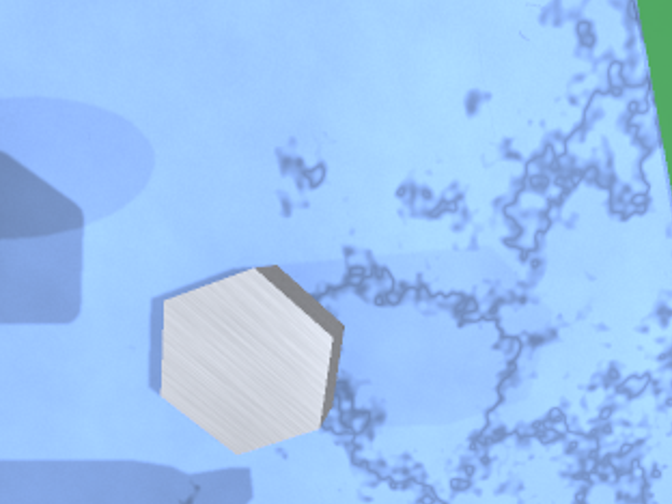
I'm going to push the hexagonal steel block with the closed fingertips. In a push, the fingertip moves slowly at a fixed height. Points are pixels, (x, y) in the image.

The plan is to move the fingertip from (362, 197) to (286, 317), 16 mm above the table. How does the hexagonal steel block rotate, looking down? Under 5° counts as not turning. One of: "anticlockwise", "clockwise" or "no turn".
no turn

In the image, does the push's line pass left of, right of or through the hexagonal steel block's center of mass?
Through it

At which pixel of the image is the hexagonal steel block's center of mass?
(257, 359)

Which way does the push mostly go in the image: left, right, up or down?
down
